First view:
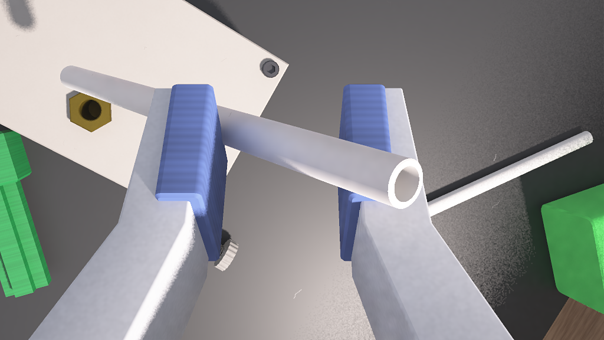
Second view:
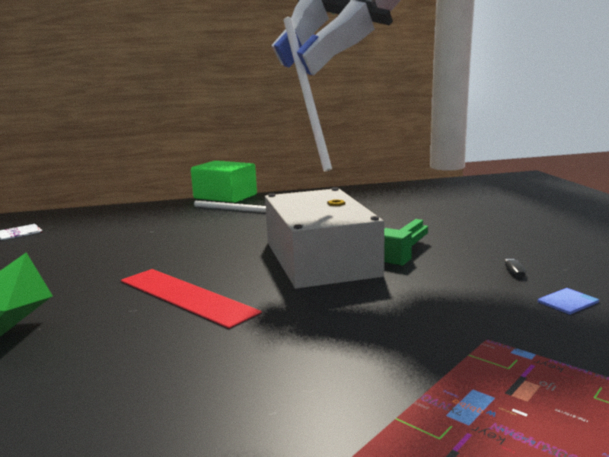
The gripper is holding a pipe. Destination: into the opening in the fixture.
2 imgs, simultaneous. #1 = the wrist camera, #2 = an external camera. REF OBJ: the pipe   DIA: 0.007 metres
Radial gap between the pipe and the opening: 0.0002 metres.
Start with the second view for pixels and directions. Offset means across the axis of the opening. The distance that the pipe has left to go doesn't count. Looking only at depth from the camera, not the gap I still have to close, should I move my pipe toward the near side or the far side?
Toward the far side.
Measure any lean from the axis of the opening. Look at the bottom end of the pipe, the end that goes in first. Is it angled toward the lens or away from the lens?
toward
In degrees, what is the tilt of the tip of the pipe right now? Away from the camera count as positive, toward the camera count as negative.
-24.3°
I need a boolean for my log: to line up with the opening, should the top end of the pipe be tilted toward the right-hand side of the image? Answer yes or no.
yes
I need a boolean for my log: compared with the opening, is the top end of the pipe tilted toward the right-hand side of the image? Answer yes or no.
no
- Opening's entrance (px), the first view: [90, 109]
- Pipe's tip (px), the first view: [71, 77]
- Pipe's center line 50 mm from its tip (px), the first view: [140, 99]
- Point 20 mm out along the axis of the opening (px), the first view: [82, 111]
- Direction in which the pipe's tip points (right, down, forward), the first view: [-0.63, -0.23, 0.74]
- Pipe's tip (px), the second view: [327, 169]
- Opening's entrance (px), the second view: [336, 201]
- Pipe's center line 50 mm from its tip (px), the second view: [312, 112]
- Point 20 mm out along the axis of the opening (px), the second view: [335, 177]
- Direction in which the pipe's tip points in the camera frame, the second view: [0.25, 0.96, -0.13]
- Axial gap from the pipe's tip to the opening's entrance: 2.88 cm
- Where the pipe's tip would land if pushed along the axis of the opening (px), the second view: [328, 204]
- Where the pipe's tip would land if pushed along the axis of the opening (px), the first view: [84, 79]
